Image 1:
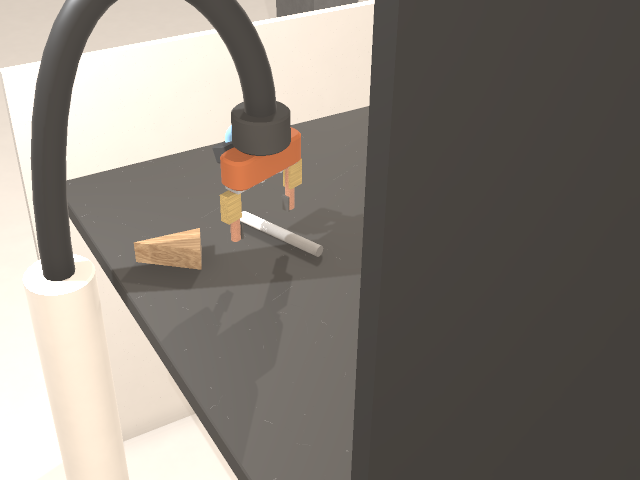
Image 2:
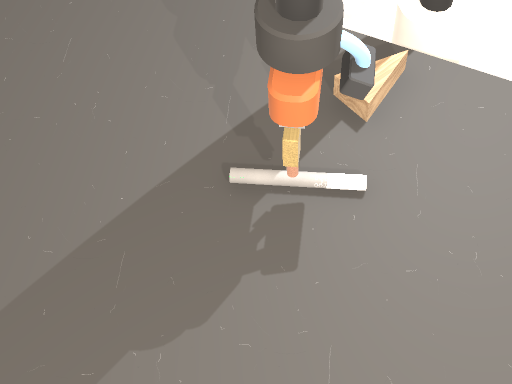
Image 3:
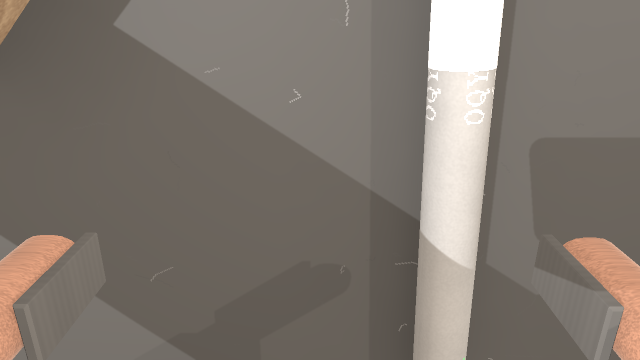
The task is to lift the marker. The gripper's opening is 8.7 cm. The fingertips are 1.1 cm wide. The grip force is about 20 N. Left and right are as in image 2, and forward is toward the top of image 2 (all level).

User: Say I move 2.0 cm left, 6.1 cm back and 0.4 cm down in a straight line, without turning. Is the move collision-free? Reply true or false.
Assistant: true
